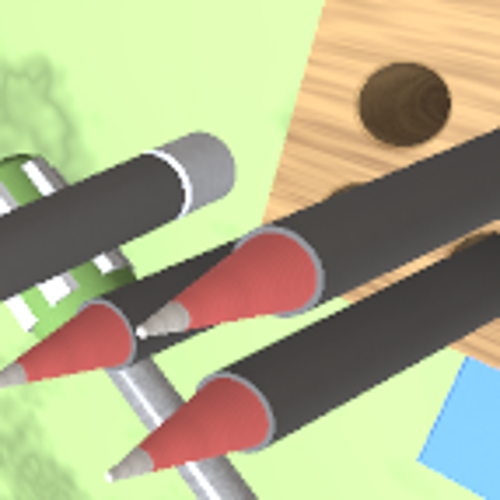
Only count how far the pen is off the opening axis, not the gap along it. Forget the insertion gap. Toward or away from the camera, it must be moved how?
Toward the camera

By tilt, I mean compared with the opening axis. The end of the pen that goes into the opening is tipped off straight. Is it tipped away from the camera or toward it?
toward

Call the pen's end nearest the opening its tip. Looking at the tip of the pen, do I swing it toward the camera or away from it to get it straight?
Away

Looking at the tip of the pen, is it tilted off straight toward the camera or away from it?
Toward

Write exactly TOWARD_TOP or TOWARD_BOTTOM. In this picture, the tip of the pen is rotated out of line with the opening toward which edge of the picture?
TOWARD_TOP

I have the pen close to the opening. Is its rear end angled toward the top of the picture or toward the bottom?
Bottom

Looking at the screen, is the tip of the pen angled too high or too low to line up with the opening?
Too high
